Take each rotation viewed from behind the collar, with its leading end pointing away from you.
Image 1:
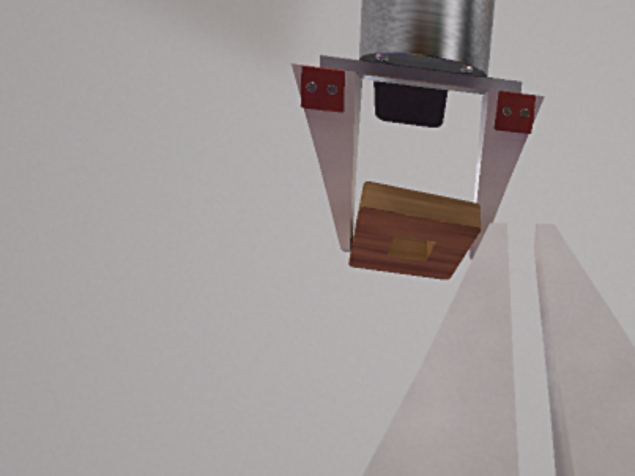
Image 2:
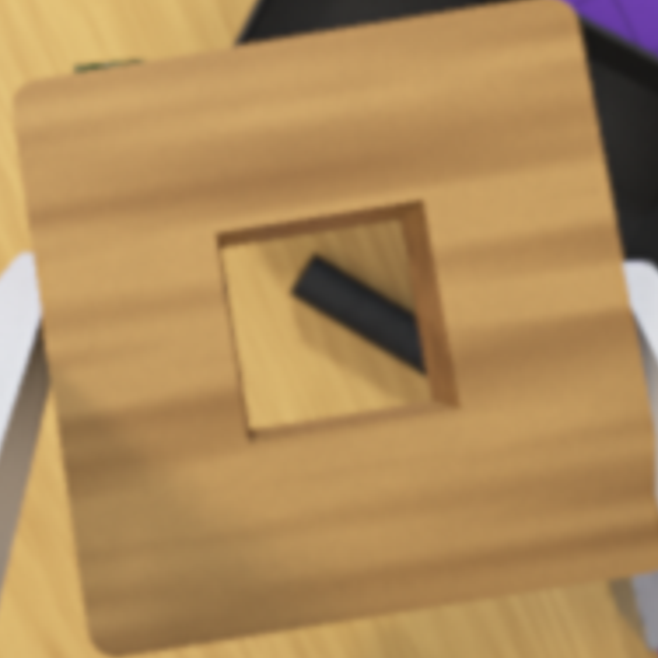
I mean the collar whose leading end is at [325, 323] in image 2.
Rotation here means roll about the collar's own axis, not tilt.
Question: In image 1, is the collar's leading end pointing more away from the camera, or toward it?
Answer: Toward

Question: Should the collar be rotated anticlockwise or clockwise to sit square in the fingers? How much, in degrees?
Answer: Clockwise, 10°
